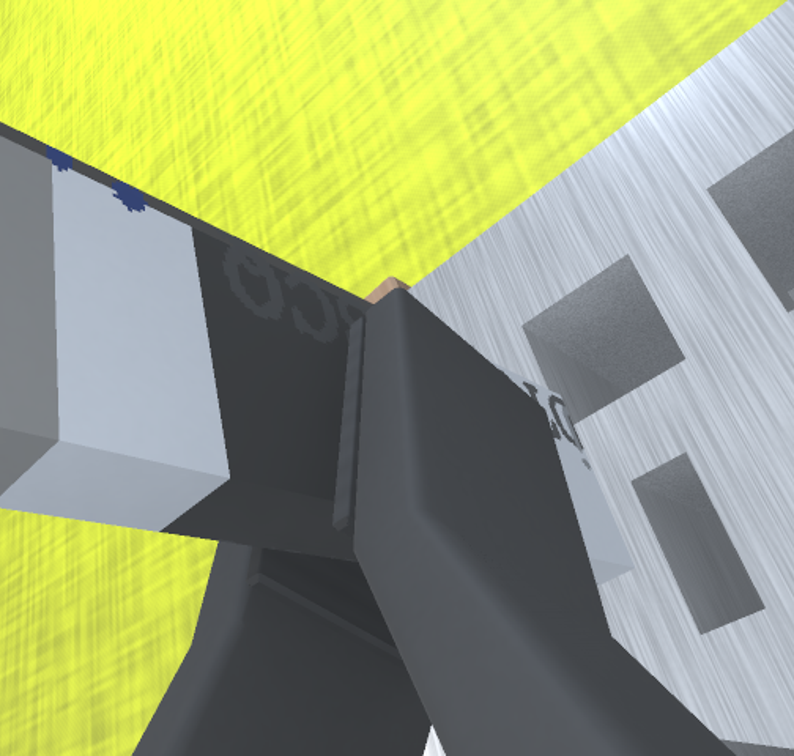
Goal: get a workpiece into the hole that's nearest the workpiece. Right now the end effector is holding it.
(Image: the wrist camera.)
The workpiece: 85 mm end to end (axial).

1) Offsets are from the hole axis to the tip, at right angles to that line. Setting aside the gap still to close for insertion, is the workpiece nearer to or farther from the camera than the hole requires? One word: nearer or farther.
farther
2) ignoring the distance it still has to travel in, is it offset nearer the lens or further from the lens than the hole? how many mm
further from the lens, 1.3 mm
